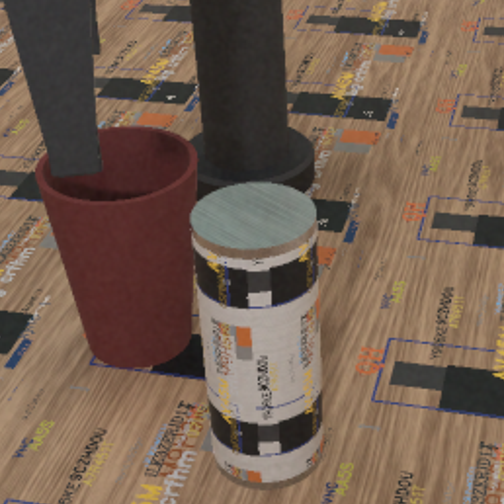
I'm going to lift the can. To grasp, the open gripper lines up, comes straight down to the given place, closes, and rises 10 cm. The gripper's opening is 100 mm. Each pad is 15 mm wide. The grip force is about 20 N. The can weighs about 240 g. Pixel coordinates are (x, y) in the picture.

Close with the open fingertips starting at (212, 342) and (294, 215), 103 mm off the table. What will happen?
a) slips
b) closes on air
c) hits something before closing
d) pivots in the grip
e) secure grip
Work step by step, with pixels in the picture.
Way in: clear.
The fingers overlap it by 31 mm from their tips.
Width at the pads: 52 mm
Once gripped, the pads press on it head-on.
Weight: about 240 g
Center of mass: (261, 340), 1 mm horizontally from the middle of where it's gripped
The pads can hold that.
Answer: e
